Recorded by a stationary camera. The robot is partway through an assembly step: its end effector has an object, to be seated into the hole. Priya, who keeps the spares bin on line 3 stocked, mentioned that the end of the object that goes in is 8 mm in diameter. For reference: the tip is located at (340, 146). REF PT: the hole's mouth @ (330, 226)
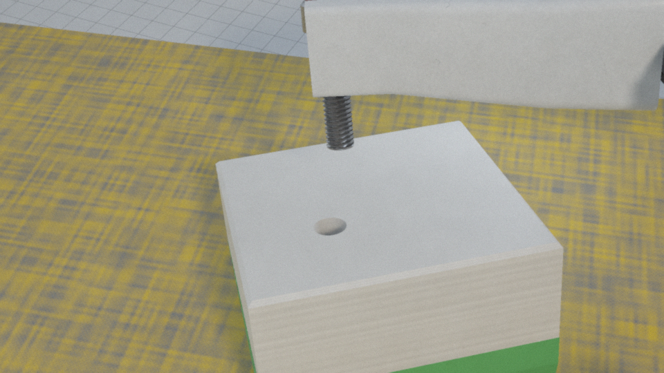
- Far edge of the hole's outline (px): (329, 217)
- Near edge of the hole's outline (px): (330, 235)
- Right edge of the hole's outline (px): (346, 224)
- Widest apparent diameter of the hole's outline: 33 px
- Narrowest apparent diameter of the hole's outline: 18 px
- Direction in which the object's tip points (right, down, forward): [0.08, 0.94, 0.34]
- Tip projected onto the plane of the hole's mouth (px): (346, 215)
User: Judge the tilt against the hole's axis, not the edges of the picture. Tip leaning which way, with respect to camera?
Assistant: Toward the camera.
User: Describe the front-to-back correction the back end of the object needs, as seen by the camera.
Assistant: Leaning toward the camera
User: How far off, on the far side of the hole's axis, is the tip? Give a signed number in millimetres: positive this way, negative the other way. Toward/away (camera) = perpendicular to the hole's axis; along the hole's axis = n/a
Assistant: 5
